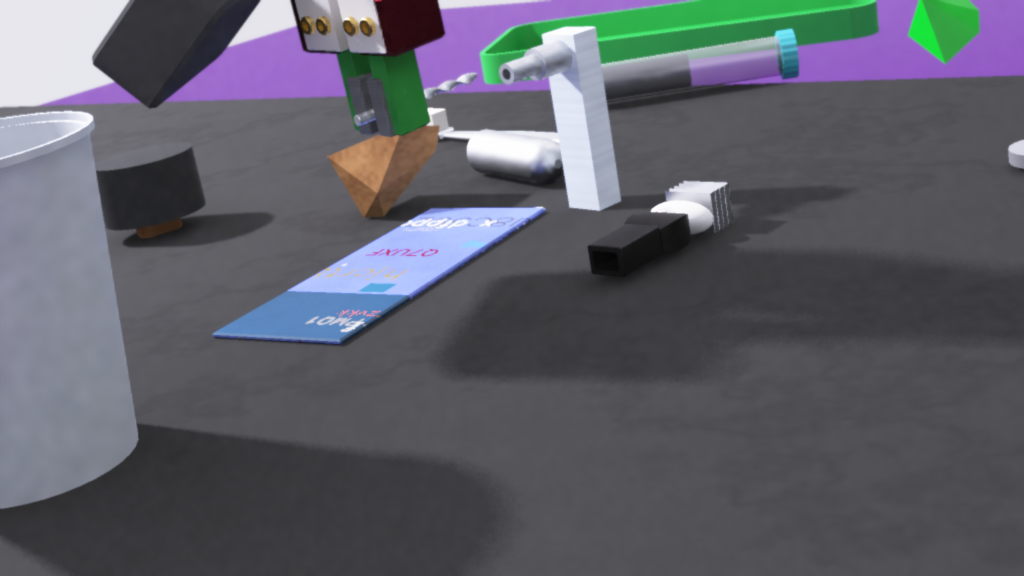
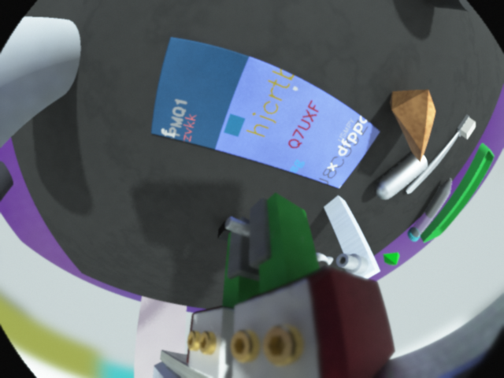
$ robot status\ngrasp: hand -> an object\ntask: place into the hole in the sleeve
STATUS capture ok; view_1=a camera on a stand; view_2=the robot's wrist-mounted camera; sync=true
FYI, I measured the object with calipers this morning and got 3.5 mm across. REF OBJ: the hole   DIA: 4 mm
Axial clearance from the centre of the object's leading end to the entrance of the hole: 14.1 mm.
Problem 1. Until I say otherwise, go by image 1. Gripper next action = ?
Move the object 2.6 mm toward the bottom of the picture. Then push it straight in.
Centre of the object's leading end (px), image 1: (474, 76)
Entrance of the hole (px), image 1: (506, 74)
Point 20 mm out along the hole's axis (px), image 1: (463, 88)
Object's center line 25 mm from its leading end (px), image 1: (418, 97)
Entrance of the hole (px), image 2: (342, 260)
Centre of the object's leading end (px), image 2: (330, 261)
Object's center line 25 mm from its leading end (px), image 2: (293, 248)
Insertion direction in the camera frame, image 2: [0.79, 0.42, 0.44]
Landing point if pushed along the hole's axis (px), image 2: (344, 264)
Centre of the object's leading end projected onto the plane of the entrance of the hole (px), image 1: (504, 66)
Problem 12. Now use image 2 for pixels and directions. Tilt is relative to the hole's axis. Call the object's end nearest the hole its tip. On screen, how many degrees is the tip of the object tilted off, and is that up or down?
2°, down
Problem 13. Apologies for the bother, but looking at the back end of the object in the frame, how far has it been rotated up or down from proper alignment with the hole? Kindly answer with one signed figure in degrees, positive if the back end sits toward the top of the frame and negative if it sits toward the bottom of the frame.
+2°
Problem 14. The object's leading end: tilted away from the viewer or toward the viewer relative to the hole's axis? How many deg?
1° toward
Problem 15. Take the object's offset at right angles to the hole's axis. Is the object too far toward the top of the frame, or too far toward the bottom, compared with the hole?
Too far toward the bottom
